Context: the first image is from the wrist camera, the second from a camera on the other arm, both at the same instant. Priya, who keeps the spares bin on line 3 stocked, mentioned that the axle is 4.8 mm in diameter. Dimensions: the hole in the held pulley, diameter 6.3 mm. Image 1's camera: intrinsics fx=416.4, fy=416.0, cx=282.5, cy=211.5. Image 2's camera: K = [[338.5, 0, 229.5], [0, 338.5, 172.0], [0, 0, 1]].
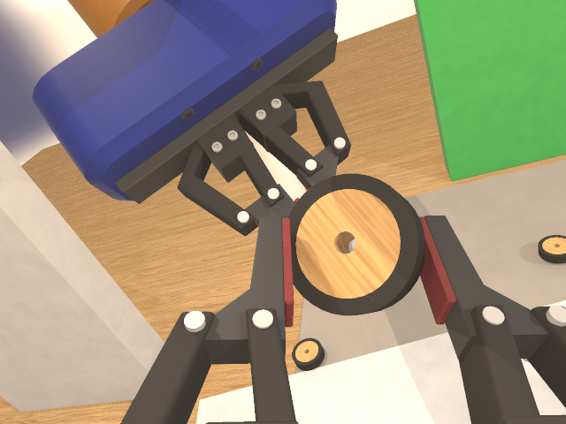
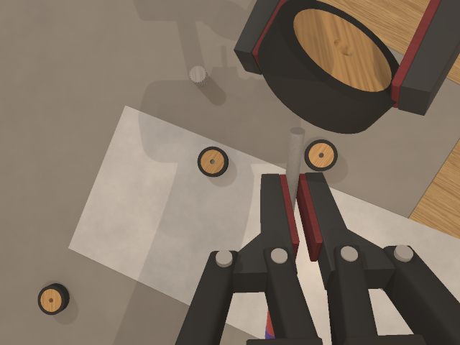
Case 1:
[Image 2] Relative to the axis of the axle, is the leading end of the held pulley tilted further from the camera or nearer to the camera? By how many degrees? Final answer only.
Further, 13 degrees
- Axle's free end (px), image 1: (358, 244)
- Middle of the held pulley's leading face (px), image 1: (358, 246)
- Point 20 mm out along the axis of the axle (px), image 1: (371, 238)
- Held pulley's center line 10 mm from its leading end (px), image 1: (347, 243)
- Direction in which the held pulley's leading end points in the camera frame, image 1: [0.48, 0.16, 0.86]
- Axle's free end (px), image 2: (297, 130)
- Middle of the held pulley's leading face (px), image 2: (317, 80)
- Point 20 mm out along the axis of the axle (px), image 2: (304, 70)
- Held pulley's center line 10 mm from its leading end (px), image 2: (339, 53)
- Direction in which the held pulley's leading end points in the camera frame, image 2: [-0.37, 0.51, 0.78]
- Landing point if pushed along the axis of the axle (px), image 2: (310, 131)
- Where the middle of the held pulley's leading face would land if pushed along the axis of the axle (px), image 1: (348, 251)
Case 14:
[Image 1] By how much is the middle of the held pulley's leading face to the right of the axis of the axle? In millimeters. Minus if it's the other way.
-3.4
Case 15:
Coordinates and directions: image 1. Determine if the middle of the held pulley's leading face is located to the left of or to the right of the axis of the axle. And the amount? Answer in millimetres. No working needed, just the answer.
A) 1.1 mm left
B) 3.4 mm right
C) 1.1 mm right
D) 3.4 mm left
D
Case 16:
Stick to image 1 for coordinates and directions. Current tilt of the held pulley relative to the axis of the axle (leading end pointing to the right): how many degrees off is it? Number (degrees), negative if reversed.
30
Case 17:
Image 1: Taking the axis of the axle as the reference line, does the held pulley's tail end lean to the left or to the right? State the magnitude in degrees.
Left, 30 degrees
